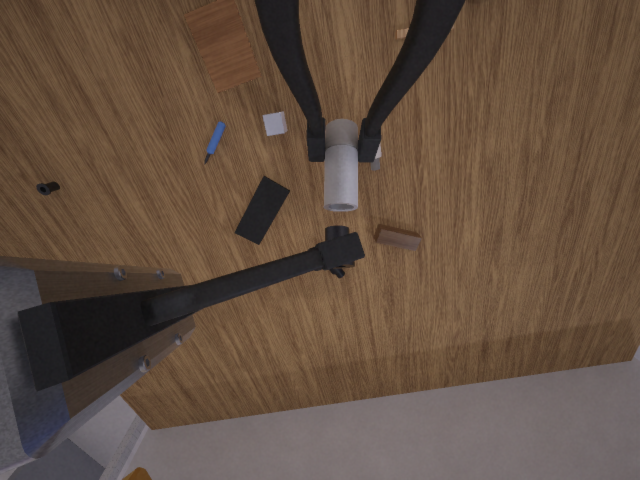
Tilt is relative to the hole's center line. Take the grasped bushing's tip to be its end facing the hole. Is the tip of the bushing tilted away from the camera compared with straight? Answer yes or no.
yes

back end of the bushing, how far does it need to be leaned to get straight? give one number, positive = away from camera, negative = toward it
+5°

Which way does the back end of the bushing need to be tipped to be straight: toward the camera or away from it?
The back end needs to be tipped away from the camera.

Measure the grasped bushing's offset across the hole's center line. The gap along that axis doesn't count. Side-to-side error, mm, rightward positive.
-1.6 mm

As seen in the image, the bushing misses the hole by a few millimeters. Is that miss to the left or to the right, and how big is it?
To the left, 1.6 mm

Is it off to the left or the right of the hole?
left
